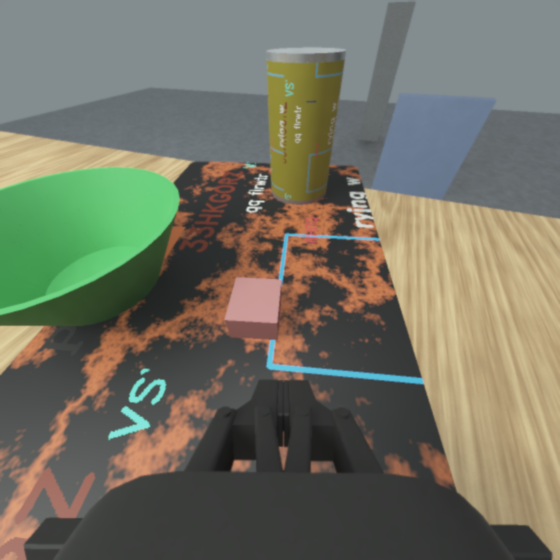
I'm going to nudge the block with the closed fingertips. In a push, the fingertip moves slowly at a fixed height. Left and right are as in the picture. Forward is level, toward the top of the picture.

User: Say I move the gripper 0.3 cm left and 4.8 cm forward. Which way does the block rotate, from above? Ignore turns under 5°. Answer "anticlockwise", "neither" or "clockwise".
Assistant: anticlockwise

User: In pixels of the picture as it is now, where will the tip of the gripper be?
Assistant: (277, 312)

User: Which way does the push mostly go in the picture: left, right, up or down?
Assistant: up

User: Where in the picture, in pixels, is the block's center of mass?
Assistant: (256, 307)

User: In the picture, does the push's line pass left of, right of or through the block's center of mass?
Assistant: Right of it

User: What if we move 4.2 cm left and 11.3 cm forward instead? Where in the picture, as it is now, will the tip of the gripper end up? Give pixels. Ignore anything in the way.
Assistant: (231, 247)

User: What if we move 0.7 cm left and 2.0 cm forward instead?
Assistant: (269, 354)

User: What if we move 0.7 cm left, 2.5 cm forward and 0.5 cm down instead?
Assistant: (270, 350)

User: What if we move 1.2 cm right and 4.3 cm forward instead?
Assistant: (301, 319)
